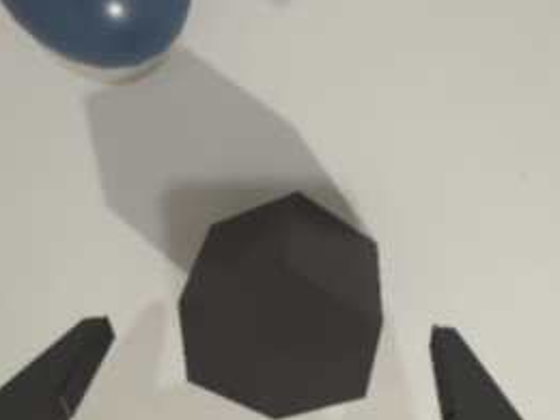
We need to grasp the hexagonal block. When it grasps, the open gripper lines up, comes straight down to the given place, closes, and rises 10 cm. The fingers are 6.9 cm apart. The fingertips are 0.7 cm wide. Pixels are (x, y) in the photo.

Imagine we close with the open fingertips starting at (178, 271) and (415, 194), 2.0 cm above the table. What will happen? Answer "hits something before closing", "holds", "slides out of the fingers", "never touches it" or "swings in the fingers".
slides out of the fingers
